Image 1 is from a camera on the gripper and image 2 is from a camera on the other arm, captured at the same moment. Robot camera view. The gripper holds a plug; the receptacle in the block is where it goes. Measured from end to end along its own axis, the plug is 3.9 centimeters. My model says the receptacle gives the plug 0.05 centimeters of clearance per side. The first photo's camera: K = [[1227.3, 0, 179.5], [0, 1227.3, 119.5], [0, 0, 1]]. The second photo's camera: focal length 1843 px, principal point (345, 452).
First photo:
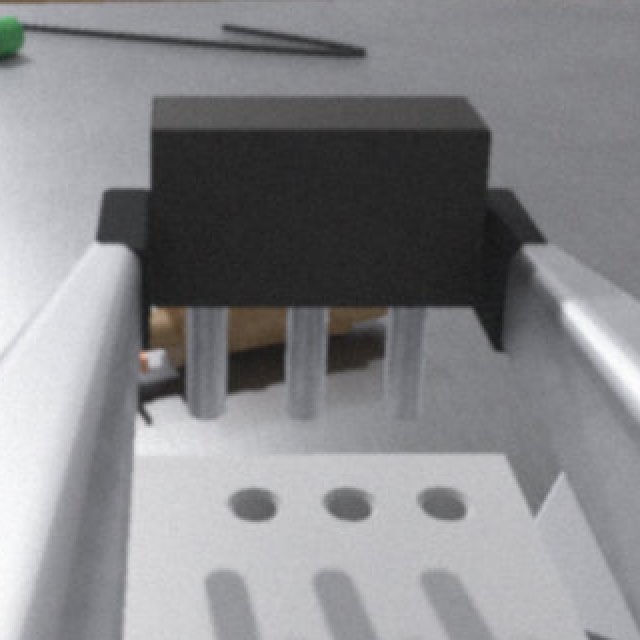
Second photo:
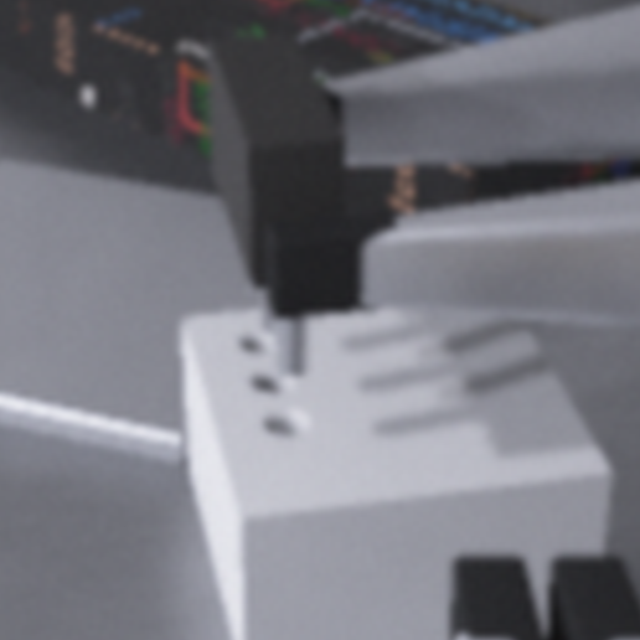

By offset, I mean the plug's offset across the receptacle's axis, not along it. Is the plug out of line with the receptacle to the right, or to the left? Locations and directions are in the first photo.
left
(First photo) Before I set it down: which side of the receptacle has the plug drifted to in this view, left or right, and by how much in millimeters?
Left, 6 millimeters
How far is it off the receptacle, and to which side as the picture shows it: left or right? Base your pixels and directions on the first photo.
6 mm to the left
